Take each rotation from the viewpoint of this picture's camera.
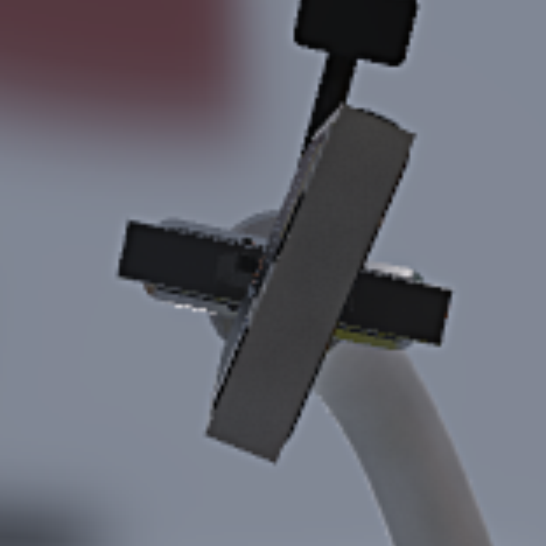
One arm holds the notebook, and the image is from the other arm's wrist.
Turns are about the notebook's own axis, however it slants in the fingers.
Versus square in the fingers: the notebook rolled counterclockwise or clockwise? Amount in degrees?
Clockwise, 10.6°

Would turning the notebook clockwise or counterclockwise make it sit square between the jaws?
Counterclockwise
